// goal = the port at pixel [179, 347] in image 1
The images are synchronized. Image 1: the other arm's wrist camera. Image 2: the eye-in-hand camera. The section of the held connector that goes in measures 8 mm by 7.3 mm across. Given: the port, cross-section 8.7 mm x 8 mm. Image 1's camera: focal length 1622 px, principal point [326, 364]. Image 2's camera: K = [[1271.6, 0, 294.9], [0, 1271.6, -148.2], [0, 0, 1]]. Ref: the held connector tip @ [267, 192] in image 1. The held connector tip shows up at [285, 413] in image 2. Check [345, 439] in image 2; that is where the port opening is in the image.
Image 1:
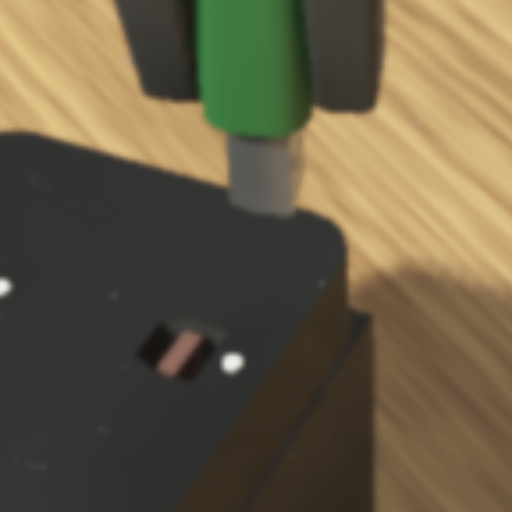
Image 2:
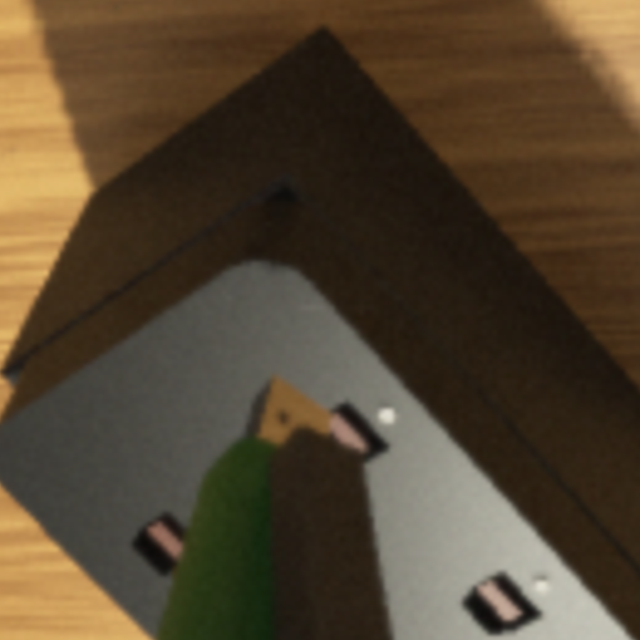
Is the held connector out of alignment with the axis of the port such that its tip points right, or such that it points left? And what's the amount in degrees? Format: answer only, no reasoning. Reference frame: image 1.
Left, 1°

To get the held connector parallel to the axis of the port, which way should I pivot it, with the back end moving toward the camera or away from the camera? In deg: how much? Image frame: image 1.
Toward, 2°

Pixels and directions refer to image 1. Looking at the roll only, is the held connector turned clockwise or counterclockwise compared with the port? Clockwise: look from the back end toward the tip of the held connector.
Counterclockwise

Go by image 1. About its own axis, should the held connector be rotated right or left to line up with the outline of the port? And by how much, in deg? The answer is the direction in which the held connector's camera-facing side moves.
Left, 16°

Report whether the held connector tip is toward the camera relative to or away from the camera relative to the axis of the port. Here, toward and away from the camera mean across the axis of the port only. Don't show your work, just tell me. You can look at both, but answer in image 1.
Away

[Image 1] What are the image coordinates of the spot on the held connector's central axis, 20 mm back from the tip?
[259, 38]

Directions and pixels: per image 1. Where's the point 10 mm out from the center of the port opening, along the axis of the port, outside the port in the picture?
[170, 281]

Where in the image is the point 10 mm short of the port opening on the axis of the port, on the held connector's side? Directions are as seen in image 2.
[338, 499]

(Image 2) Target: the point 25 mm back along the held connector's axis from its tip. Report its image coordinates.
[246, 590]

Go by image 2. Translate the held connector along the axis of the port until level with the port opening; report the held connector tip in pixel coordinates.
[299, 340]

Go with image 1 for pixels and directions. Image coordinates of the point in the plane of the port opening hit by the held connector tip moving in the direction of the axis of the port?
[273, 277]

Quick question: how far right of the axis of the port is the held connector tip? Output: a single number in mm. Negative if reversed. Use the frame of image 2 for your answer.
-7.5
